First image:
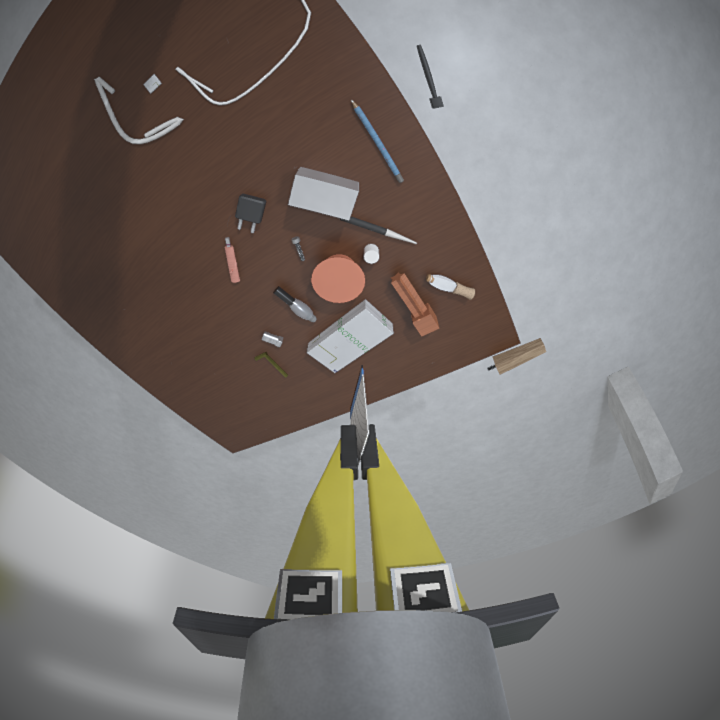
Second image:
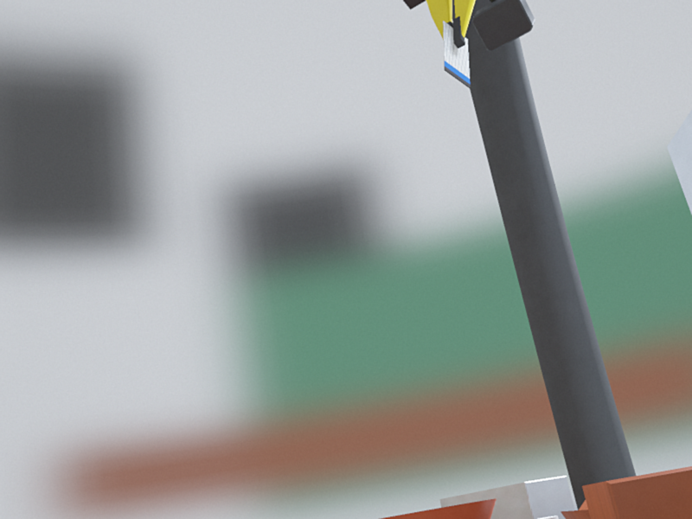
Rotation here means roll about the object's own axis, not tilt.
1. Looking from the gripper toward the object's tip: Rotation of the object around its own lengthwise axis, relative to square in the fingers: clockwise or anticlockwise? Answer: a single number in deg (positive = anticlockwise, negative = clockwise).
-13.3
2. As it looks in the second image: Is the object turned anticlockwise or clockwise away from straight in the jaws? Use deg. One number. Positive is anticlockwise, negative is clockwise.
13.3
